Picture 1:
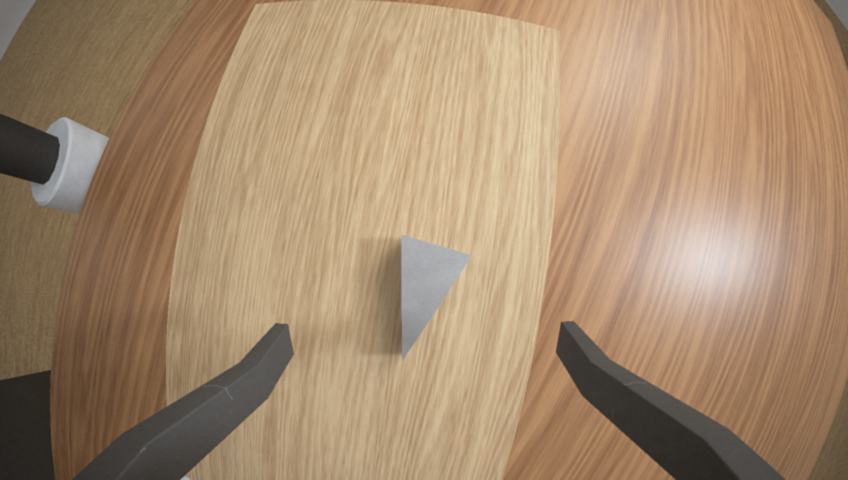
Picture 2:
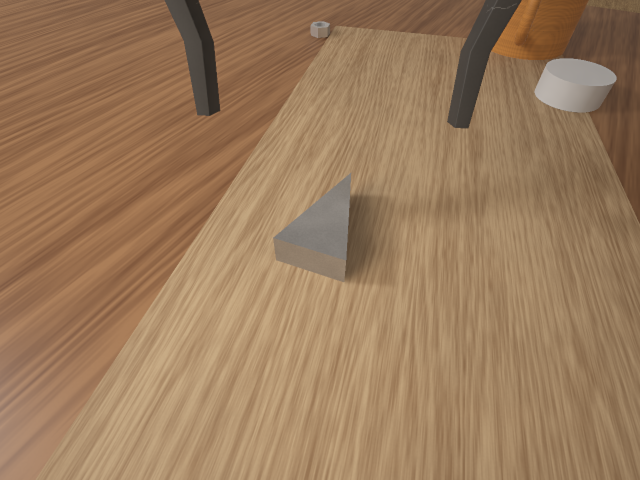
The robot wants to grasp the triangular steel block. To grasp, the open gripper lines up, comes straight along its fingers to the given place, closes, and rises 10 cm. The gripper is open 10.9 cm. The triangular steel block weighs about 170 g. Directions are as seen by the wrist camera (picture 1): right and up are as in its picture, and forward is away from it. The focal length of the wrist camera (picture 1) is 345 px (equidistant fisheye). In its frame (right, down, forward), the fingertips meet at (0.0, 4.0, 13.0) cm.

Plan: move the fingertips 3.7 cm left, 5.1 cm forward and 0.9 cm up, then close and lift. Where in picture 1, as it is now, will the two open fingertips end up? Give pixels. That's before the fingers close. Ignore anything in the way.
(263, 295) and (456, 297)

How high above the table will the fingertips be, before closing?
1.1 cm

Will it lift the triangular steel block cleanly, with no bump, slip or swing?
Yes.
